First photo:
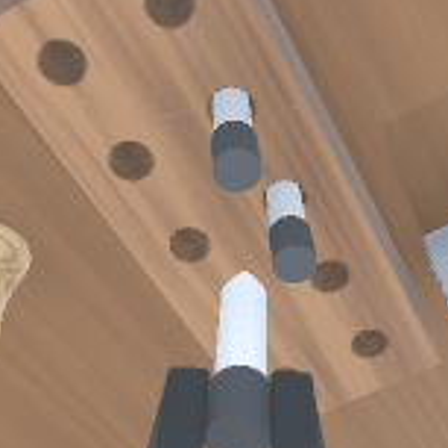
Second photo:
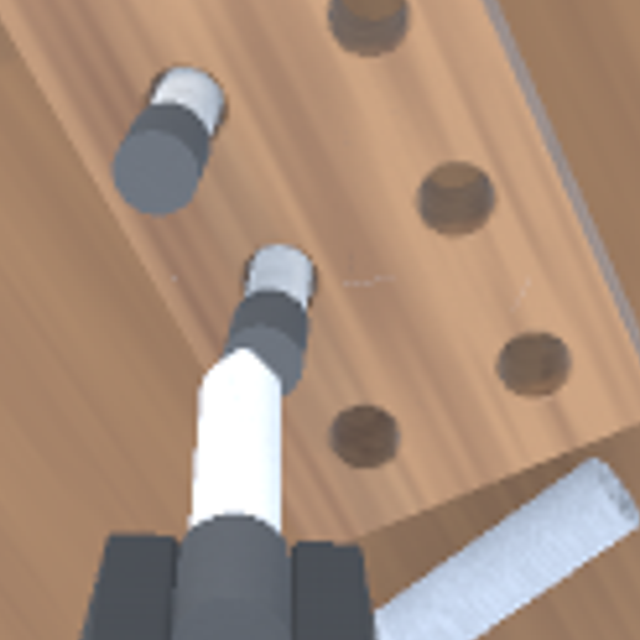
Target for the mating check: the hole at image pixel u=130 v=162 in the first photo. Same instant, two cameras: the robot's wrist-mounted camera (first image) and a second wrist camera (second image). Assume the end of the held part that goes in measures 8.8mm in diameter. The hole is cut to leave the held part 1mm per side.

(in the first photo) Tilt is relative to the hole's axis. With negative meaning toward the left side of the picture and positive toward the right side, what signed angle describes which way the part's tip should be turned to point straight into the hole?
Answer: -5°
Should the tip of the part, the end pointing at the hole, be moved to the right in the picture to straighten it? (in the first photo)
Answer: No
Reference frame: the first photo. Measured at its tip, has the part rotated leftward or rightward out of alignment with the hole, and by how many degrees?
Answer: Rightward, 5°
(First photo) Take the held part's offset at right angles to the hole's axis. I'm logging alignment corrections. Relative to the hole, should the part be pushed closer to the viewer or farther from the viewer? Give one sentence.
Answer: It should be pushed farther from the viewer.
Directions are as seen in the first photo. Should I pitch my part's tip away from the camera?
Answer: No.
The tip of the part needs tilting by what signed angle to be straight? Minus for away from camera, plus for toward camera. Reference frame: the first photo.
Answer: +5°
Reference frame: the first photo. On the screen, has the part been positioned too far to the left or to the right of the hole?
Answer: It has been positioned too far to the right.
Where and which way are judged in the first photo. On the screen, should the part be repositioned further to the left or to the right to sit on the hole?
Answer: It should be repositioned further to the left.
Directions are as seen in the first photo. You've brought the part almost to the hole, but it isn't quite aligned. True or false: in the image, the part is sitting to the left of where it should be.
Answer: False
